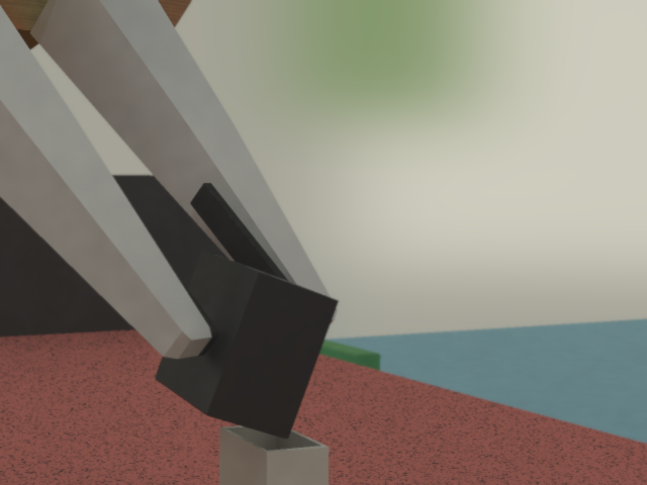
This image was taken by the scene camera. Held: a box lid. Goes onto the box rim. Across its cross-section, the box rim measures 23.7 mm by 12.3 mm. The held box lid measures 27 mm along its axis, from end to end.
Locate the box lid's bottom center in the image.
(218, 408)
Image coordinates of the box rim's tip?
(272, 436)
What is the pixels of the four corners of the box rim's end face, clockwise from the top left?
(219, 427), (277, 422), (328, 447), (267, 452)
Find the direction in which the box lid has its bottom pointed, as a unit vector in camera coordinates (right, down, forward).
[-0.34, 0.94, -0.03]
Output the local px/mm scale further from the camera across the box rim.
1.1
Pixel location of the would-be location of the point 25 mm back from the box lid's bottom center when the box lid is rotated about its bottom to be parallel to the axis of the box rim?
(219, 274)
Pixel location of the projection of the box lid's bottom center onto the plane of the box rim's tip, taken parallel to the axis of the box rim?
(218, 440)
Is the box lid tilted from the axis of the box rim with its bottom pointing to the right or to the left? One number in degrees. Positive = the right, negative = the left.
-20
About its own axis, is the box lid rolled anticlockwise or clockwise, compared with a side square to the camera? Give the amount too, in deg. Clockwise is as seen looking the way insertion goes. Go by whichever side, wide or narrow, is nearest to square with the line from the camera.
anticlockwise, 25 deg
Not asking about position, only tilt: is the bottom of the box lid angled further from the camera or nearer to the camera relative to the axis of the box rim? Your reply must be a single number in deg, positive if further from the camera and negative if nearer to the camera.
-4
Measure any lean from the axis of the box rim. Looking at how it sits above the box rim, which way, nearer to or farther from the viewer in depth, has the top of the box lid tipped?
Away from the viewer
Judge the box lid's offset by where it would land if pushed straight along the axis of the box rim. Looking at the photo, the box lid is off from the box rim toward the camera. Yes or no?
Yes
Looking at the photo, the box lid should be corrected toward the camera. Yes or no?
No
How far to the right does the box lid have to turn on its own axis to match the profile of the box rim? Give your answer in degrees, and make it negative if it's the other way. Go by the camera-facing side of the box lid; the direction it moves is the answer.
-1
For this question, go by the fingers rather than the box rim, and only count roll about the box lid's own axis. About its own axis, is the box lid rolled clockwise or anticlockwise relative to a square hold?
clockwise
